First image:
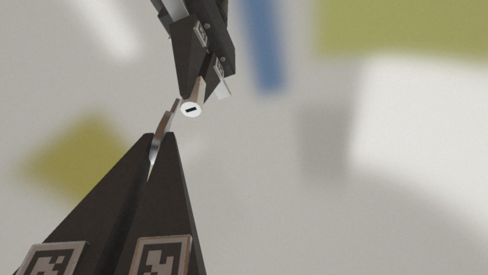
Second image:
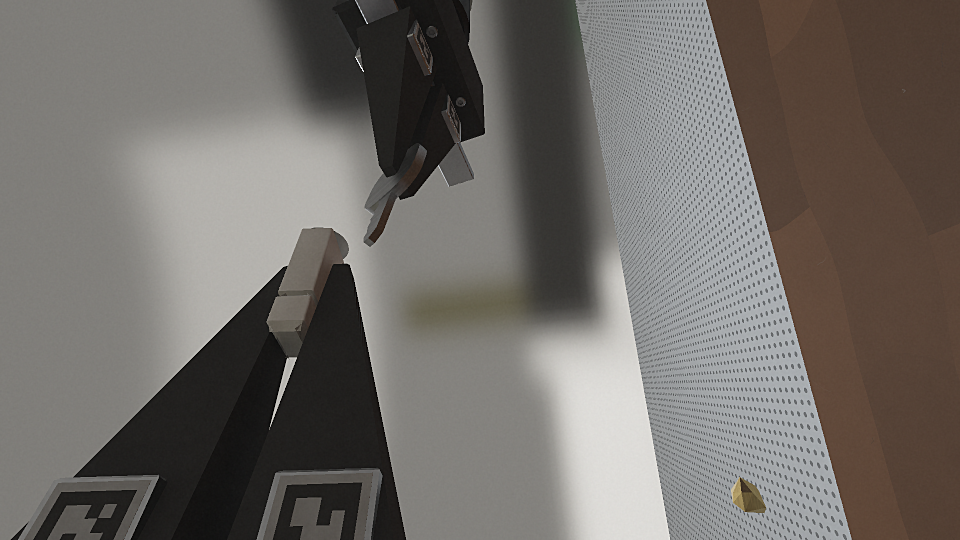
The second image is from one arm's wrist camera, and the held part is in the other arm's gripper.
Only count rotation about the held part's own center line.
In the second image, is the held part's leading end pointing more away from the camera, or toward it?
toward
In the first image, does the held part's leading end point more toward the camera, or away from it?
away
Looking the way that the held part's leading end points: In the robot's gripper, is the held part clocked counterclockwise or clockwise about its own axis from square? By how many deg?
clockwise, 23.6 deg
